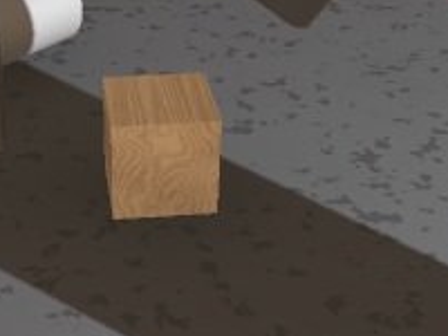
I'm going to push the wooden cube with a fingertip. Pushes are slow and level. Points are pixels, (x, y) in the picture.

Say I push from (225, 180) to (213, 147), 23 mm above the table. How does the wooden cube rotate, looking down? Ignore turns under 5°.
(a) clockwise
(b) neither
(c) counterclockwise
c
